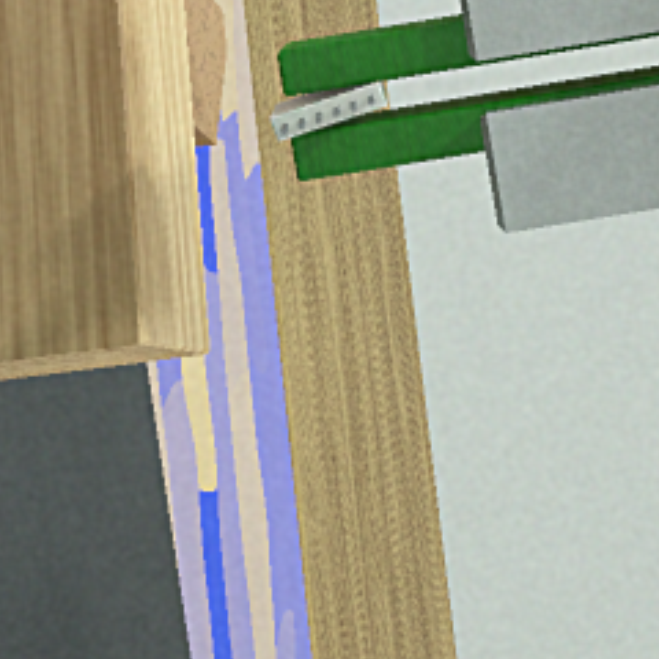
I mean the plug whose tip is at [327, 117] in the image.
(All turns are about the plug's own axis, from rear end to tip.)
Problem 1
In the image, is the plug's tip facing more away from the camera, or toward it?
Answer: Toward
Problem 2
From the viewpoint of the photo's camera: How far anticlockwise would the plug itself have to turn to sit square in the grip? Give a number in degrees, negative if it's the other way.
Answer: -9
